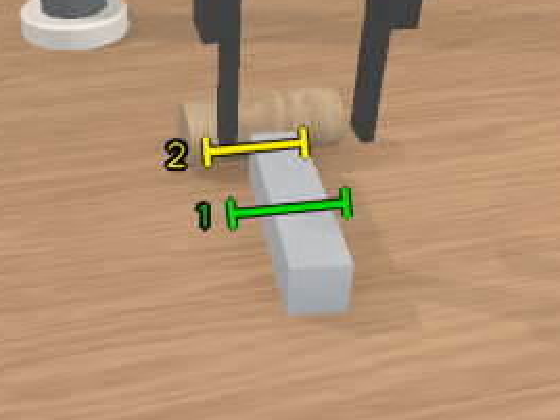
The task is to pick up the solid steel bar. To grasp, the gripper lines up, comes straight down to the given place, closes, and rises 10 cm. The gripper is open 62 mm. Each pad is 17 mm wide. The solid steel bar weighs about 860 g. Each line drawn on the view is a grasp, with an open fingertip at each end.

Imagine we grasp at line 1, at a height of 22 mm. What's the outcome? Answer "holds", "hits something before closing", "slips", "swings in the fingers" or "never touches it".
holds
